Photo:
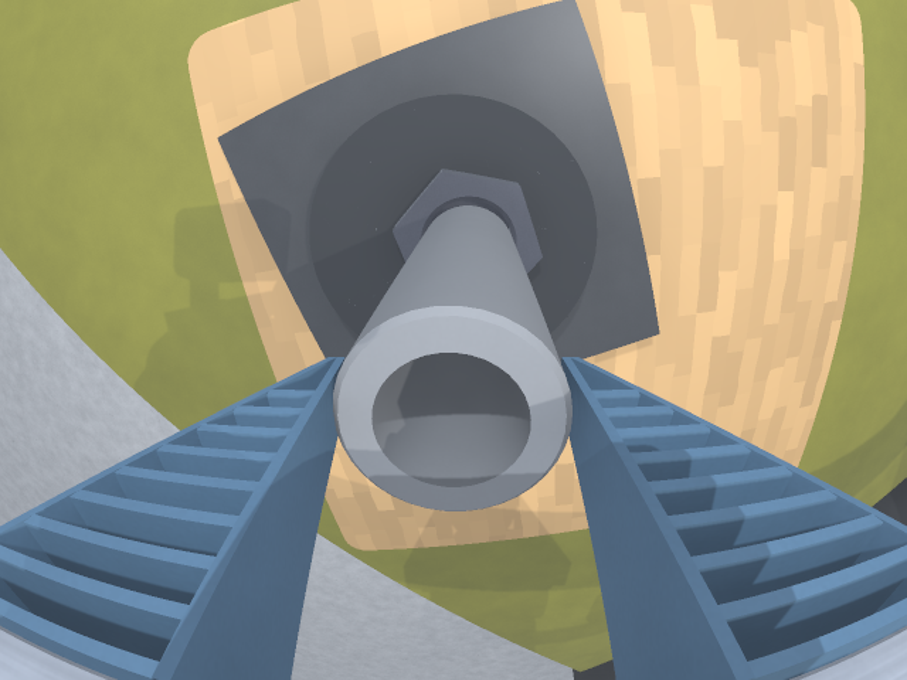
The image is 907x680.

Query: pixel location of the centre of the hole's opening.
(468, 243)
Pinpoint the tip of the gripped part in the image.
(468, 251)
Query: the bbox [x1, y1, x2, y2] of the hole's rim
[424, 200, 512, 284]
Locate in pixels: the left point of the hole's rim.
(424, 247)
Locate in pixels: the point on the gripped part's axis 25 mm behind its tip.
(466, 264)
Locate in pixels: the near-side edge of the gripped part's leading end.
(464, 205)
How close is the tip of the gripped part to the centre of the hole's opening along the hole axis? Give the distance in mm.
12.1 mm
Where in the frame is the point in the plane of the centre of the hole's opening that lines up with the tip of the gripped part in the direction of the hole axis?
(467, 243)
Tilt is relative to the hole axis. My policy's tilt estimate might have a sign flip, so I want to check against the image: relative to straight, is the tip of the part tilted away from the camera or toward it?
The tip is tilted away from the camera.
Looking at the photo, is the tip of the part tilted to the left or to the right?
To the right.
